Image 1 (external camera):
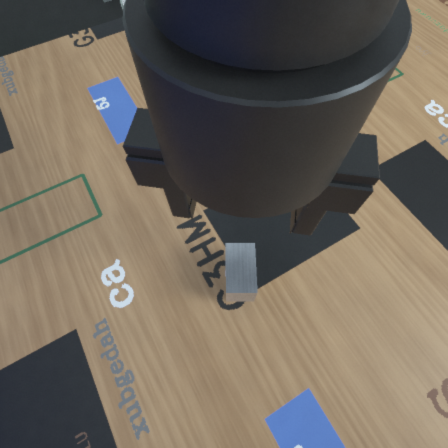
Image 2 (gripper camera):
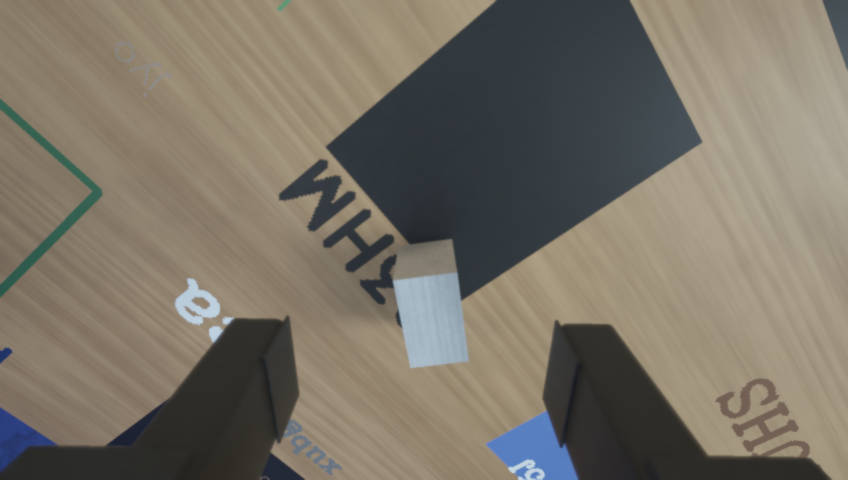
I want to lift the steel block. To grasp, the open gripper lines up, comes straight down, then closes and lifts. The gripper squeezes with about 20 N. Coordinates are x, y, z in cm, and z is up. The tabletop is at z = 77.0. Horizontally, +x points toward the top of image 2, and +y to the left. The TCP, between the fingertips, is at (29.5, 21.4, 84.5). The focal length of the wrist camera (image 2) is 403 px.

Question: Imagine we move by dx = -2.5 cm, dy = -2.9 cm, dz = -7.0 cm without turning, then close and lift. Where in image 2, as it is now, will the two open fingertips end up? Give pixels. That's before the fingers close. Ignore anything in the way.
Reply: (424, 296) and (565, 298)

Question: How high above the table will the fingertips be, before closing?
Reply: 0.5 cm

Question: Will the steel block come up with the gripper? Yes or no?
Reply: No

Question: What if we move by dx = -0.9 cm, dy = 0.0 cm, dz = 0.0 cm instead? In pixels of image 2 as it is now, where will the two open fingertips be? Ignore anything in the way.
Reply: (299, 387) and (543, 391)
